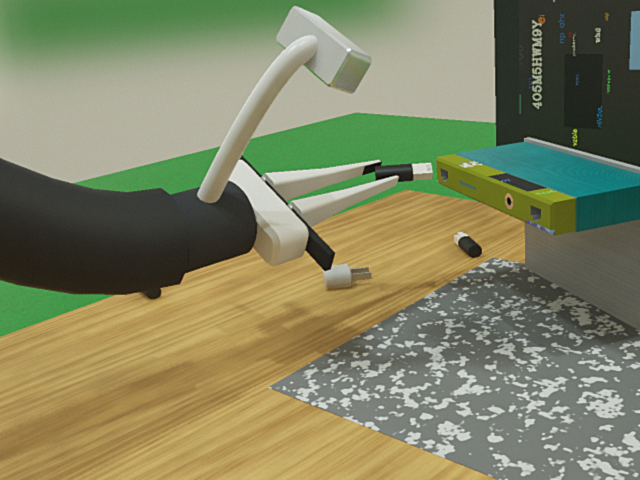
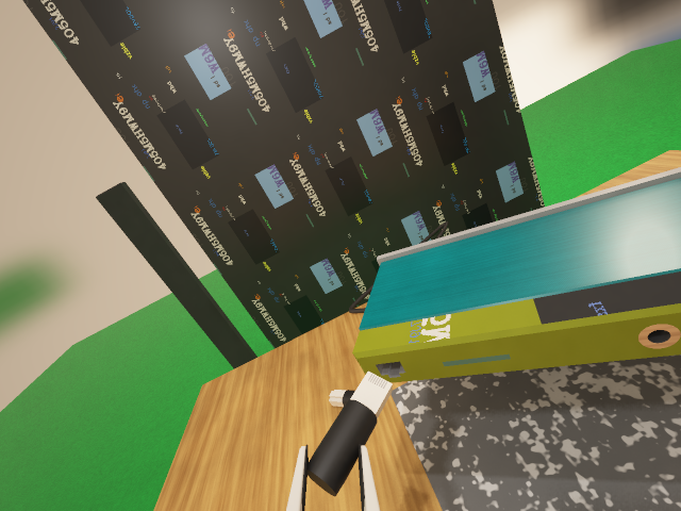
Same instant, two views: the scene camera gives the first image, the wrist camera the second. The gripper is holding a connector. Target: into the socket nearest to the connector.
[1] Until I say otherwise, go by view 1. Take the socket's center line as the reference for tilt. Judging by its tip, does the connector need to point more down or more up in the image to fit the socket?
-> up
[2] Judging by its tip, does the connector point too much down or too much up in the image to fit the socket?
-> down
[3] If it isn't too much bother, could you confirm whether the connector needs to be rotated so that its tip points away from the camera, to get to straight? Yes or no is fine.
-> Yes
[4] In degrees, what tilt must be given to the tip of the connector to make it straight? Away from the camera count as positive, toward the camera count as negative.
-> +19°
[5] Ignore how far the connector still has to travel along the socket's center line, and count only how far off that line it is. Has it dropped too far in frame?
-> No
